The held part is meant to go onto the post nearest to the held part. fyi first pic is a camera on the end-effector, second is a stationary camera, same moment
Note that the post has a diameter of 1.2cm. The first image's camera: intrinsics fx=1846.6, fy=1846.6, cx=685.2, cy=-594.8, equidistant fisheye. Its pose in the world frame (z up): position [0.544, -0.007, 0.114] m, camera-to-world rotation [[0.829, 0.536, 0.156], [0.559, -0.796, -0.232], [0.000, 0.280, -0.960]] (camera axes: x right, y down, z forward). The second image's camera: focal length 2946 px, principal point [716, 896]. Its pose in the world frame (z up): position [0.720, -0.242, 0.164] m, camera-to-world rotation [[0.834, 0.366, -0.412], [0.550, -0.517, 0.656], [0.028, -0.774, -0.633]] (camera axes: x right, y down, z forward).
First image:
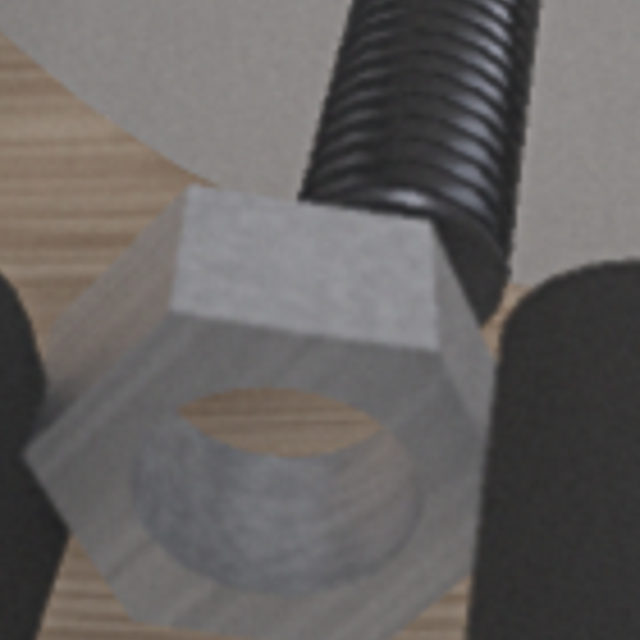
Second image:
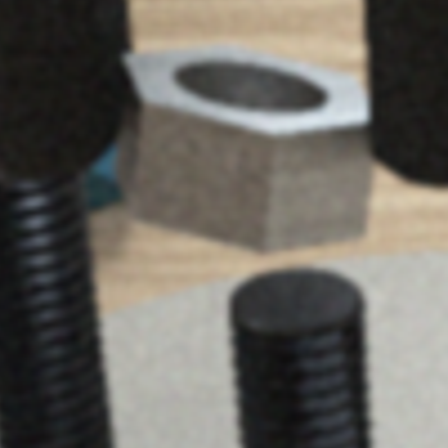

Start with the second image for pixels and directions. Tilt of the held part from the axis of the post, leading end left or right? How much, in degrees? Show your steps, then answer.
Leading end at [239, 206]
10 mm back along its center line: [251, 89]
If it were straight, that would be at [229, 93]
The difference has a component of 21.7 px right
At about 12.41 px/mm, that's 21.7 / 12.41 = 1.7 mm
Its rear end leans asin(1.7 / 10) = 10° that way, so its leading end points left
Answer: 10° left
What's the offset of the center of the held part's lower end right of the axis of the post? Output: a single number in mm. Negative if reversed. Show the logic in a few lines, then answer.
Leading end at [239, 206], post at [296, 296]
Gap along the axis ≈ 7.6 mm
Pushed straight on, it lands at [245, 289]
Its miss has a component of 49.6 px left
Scale that way ≈ 11.89 px/mm
Offset = 49.6 / 11.89 = 4.2 mm
Answer: -4.2
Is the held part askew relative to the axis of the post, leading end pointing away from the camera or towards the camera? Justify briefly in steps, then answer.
If it were straight, the held part would be seen about 64° from end-on
It's seen about 71° from end-on
Its rear end leans 71 - 64 = 7° away from the camera, so its leading end points towards the camera
Answer: Towards
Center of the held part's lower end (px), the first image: [282, 359]
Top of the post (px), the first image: [394, 277]
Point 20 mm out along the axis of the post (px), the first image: [337, 576]
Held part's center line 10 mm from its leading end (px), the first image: [276, 493]
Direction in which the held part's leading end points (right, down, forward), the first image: [-0.16, -0.15, 0.98]
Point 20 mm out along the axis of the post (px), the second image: [280, 72]
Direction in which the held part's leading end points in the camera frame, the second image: [-0.18, 0.84, 0.51]
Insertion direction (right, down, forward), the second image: [-0.03, 0.77, 0.63]
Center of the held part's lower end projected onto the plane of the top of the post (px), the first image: [308, 257]
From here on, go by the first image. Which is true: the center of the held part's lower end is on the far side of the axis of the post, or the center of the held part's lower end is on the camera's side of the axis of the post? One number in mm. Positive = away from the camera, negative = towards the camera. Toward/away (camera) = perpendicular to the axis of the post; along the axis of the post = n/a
0.0
